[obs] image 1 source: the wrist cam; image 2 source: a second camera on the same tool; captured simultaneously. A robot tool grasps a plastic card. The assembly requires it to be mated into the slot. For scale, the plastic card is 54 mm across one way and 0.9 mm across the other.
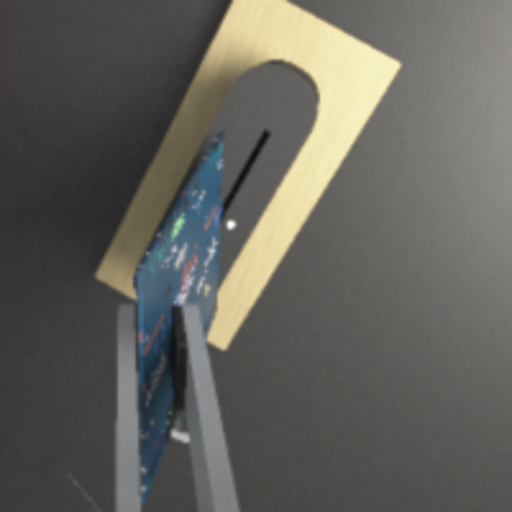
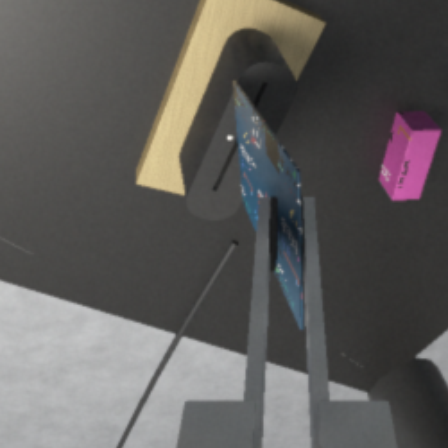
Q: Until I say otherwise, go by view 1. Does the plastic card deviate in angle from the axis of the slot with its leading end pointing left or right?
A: Right

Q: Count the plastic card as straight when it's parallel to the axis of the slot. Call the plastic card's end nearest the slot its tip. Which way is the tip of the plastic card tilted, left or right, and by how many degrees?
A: Right, 2 degrees

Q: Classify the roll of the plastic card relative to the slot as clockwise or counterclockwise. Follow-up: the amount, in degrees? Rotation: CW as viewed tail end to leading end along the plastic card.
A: Counterclockwise, 26°

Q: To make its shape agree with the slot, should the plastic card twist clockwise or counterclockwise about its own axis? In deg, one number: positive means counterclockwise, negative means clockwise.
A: -26

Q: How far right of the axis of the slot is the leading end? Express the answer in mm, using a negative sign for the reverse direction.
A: 0.7

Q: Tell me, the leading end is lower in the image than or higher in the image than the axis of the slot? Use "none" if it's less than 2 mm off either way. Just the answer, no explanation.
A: none

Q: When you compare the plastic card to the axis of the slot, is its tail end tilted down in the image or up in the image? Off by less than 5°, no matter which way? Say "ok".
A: Down

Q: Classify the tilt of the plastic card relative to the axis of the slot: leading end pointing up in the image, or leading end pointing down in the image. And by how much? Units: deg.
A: Up, 10°

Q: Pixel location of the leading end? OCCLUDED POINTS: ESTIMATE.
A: (218, 226)

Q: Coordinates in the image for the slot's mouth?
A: (219, 217)

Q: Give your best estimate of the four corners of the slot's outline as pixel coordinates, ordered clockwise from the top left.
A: (264, 129), (271, 133), (178, 297), (172, 294)

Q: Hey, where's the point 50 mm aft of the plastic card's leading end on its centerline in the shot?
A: (181, 309)

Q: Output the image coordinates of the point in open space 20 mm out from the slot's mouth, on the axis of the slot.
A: (209, 234)

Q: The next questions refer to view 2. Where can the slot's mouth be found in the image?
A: (238, 139)

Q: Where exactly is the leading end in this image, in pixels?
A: (239, 145)

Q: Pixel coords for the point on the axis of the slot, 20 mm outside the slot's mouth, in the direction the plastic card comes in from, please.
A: (247, 166)

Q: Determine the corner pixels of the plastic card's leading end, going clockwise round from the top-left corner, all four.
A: (233, 84), (235, 83), (244, 199), (242, 199)

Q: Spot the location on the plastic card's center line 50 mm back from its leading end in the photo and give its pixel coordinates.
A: (269, 199)

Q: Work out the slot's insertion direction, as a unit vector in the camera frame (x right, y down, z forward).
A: [-0.24, -0.62, 0.75]

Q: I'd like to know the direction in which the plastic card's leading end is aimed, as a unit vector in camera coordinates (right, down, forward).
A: [-0.27, -0.48, 0.84]

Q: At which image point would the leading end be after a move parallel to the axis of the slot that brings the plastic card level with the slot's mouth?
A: (236, 137)

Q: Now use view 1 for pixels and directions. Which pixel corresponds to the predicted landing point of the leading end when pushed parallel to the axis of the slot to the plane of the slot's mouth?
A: (221, 221)
